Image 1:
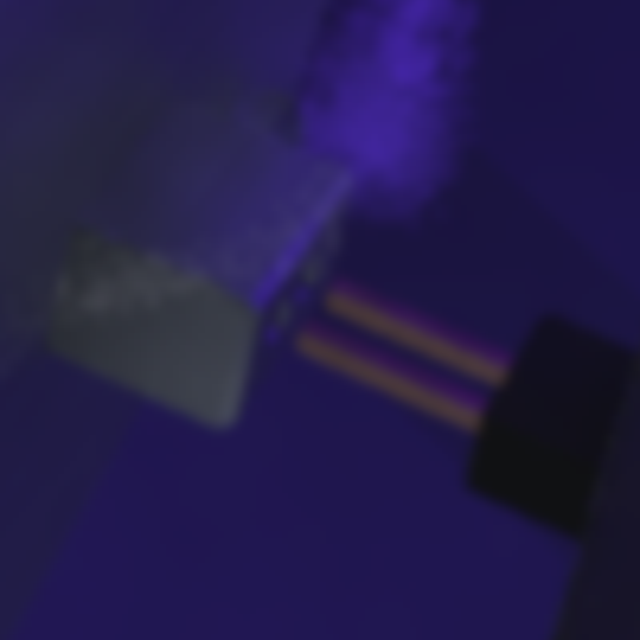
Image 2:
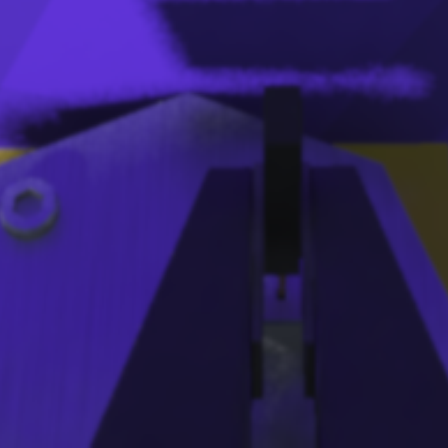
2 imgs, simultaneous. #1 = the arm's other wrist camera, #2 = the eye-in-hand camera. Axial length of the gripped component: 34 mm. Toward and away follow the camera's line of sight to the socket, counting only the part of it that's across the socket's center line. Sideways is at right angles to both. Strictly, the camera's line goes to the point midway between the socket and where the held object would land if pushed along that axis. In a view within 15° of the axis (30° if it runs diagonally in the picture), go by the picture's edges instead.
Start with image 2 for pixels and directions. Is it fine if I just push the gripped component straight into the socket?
Yes. It's lined up and straight, so guide it straight in.
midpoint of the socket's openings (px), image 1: (293, 300)
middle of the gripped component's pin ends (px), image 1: (317, 313)
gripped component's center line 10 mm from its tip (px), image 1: (565, 425)
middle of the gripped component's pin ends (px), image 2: (281, 279)
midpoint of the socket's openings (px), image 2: (282, 282)
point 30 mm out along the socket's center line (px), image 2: (281, 142)
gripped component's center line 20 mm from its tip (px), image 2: (282, 189)
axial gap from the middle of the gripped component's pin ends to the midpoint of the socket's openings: 0.001 m
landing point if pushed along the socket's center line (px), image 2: (282, 283)
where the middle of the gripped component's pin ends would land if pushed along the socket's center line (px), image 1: (292, 302)
